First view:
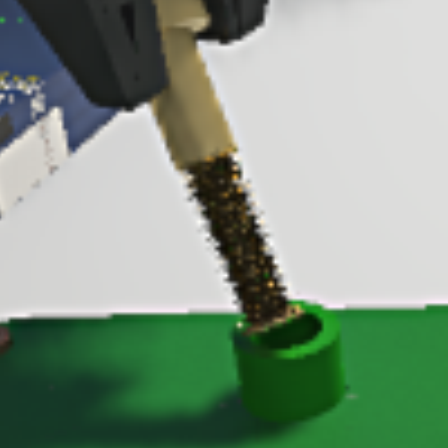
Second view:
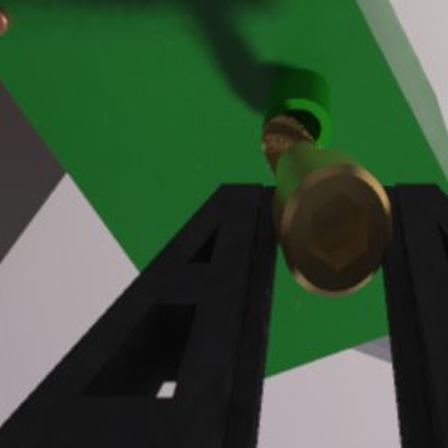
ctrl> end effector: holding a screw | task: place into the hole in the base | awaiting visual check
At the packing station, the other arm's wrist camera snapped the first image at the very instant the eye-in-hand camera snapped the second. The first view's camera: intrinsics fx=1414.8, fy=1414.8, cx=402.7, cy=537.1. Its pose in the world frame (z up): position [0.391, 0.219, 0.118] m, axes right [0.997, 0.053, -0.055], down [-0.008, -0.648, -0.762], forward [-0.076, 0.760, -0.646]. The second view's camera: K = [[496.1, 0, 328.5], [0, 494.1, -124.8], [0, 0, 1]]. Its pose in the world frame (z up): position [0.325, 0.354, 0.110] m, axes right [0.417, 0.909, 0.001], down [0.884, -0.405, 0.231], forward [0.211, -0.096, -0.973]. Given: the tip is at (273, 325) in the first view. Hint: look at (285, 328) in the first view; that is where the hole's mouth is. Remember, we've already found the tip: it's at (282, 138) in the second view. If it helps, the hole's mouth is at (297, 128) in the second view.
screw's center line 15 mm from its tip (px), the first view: (208, 163)
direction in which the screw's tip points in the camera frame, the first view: [0.36, 0.91, 0.21]
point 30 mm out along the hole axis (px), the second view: (275, 390)
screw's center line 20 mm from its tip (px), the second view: (310, 184)
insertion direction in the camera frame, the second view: [0.00, -0.23, 0.97]
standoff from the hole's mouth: 1.6 mm
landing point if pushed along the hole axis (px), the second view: (283, 129)
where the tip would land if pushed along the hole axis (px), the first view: (275, 340)
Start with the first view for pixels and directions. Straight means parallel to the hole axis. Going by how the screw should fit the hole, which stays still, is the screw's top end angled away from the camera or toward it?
The top end is angled 29 degrees away from the camera.
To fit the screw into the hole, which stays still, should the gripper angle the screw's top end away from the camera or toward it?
Angle the top end 29 degrees toward the camera.
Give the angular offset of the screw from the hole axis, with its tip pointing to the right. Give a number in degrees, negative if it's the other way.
15
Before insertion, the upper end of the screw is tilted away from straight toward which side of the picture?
Left
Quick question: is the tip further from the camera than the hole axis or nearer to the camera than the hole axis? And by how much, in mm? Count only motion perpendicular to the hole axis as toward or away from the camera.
1.7 mm nearer
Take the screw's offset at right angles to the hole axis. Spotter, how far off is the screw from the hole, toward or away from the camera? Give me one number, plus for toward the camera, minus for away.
+1.7 mm
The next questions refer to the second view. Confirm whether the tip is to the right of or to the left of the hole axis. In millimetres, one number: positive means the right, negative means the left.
-2.0
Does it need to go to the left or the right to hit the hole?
right
